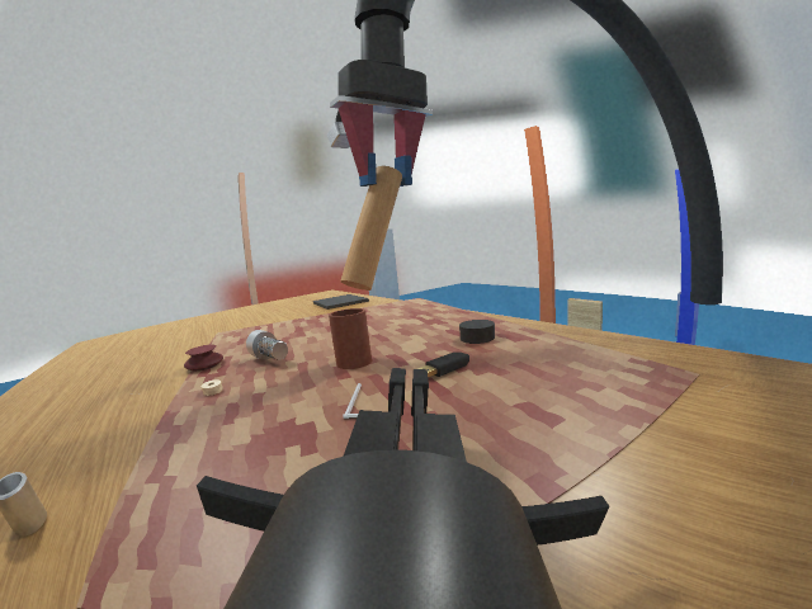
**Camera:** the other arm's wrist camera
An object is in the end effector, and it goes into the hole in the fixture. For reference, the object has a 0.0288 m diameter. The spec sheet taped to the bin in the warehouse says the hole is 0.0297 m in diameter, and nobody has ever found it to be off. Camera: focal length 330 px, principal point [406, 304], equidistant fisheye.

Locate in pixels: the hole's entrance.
[347, 312]
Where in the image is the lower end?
[355, 285]
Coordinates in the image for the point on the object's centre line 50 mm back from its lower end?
[370, 234]
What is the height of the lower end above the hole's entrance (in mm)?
23.5 mm
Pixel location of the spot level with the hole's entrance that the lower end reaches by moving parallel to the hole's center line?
[359, 311]
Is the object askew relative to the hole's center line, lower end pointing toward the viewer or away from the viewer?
Toward
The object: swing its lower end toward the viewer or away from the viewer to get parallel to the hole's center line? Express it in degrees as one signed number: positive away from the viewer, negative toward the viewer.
16.7
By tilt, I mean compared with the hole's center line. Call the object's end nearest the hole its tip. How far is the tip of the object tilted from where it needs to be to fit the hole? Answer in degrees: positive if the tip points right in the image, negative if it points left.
-22.0°
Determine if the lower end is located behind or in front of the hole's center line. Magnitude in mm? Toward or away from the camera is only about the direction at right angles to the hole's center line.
Unclear from this view: somewhere between 21.0 mm in front and 5.0 mm behind. A closer look or another angle would help.
